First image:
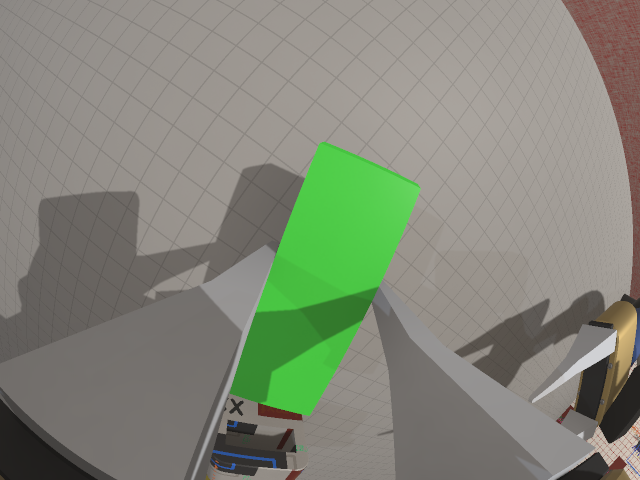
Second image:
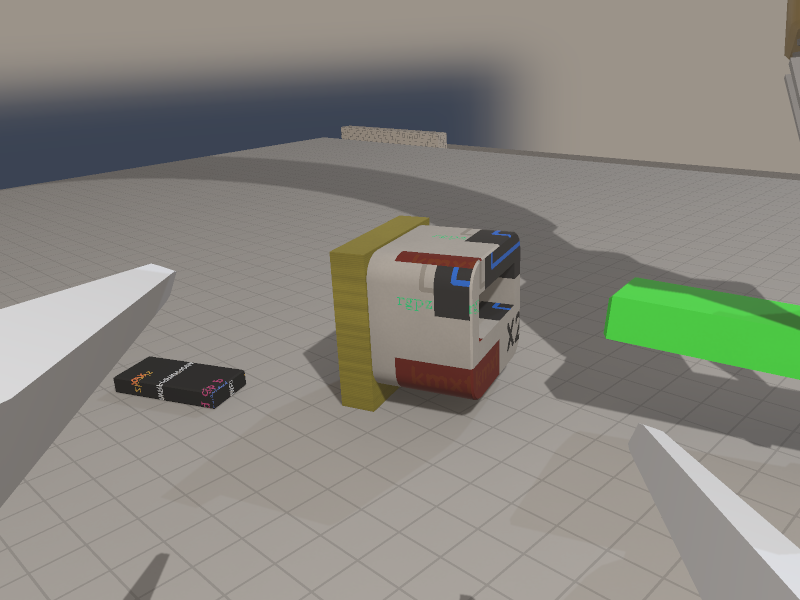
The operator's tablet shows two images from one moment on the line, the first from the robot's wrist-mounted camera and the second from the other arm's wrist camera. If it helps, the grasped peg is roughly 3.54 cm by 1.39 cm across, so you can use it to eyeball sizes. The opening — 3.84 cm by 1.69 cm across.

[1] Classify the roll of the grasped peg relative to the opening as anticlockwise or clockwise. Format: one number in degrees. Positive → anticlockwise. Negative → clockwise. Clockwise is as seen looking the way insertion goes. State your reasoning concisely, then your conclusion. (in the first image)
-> Across its leading end, its midline runs from [234, 385] to [305, 406]
Matched to the opening, that would run from [233, 388] to [305, 402]
So it's rolled about 8° clockwise
So: -8

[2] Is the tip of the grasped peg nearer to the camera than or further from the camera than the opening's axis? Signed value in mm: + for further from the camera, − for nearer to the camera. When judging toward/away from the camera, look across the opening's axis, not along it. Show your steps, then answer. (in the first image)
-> The first image: leading end at [270, 396], opening at [261, 437]
The second image: leading end at [617, 305], opening at [497, 300]
Let g be the gap along the axis, d the offset away from the first image's camera, and s the offset to the right in the first image
s ≈ -3.5 mm
In the first image it looks 19.0 mm out along the axis: 0.53 g + 0.85 d + 0.02 s = 19.0
In the second image it looks 39.5 mm out along the axis: 0.95 g + 0.02 d - 0.3 s = 39.5
Solving: g = 40.5 mm, d = -2.8 mm
So: -2.8

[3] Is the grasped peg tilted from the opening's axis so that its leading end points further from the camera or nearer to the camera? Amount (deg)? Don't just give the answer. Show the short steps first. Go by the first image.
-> If it were straight, the grasped peg would be seen about 41° from end-on
It's seen about 45° from end-on
Its tail end leans 45 - 41 = 4° further from the camera, so its leading end points nearer to the camera
So: Nearer, 4 degrees

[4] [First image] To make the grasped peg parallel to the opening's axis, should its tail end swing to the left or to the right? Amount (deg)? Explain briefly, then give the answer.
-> Leading end at [270, 396]
50 mm back along its center line: [310, 304]
If it were straight, that would be at [305, 307]
The difference has a component of 3.9 px to the right
At about 2.84 px/mm, that's 3.9 / 2.84 = 1.4 mm
Its tail end leans asin(1.4 / 50) = 2° that way, so its leading end points to the left
So: Left, 2 degrees
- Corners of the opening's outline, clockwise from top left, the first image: [227, 419], [293, 429], [296, 452], [225, 444]
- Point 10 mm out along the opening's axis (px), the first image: [265, 428]
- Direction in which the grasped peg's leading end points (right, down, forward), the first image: [-0.37, 0.92, 0.15]
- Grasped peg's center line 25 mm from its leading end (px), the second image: [697, 320]
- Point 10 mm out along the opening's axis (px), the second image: [525, 303]
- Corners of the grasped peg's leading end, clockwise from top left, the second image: [609, 298], [630, 280], [625, 311], [603, 333]
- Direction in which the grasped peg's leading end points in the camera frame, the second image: [-0.87, -0.19, 0.45]
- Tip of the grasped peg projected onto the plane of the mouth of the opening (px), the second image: [501, 292]
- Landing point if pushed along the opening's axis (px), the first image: [253, 438]
